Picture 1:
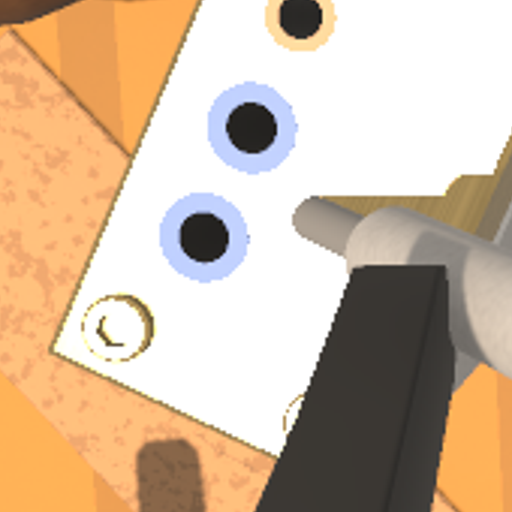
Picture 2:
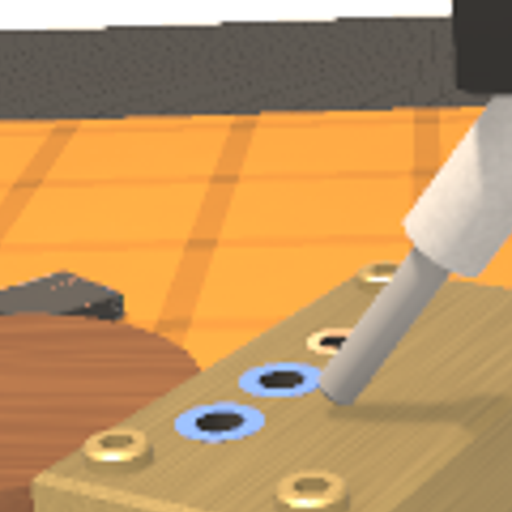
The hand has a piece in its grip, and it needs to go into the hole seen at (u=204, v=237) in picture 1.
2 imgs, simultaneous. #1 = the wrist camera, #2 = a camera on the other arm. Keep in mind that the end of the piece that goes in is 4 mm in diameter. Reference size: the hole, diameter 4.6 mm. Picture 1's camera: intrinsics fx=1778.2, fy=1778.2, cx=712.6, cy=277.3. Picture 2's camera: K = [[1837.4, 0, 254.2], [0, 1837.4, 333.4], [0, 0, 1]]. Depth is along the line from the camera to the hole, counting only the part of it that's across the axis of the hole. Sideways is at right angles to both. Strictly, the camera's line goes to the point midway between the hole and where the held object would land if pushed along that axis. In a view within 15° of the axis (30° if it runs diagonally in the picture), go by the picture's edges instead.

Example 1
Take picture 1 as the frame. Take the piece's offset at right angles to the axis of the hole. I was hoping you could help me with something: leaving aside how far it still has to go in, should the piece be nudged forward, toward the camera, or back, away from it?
back

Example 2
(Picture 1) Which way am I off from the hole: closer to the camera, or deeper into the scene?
Closer to the camera.

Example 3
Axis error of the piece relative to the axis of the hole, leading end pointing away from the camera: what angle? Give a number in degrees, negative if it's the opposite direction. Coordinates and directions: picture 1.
32

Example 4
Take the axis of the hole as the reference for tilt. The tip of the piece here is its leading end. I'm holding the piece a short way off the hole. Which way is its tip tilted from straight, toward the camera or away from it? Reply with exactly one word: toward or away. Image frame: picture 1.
away

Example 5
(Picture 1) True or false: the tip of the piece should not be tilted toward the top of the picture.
True
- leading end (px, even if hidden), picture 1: (311,217)
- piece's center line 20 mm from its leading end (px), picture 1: (402,261)
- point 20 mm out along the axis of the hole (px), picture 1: (123,266)
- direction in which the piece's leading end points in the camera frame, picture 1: [-0.55, -0.20, 0.81]
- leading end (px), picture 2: (332,394)
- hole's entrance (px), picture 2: (219,422)
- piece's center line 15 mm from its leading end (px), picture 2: (423,272)
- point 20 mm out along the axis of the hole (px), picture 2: (205,213)
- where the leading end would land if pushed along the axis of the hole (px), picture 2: (333,412)
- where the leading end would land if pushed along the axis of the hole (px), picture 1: (316,215)

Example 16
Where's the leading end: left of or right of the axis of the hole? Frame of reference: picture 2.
right

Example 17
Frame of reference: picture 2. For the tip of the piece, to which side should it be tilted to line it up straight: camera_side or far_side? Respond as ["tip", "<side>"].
["tip", "camera_side"]
